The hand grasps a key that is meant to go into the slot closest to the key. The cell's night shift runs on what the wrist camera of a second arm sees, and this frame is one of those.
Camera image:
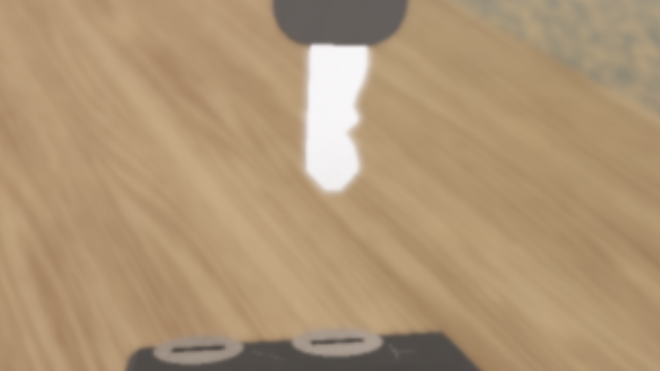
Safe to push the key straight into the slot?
No. Tilt the key's tail end 4° left, pivoting on its tip. Move the key 2.3 mm closer to the camera. Then push it straight in.
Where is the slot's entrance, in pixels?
[337, 341]
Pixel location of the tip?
[331, 188]
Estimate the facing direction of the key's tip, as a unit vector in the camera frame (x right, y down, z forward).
[-0.02, 0.98, 0.22]
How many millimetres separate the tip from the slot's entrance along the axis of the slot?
24.3 mm
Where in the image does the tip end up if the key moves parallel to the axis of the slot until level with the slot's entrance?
[334, 337]
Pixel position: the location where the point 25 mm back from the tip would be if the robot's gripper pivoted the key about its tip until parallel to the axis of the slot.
[328, 21]
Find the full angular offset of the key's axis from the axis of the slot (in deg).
4°
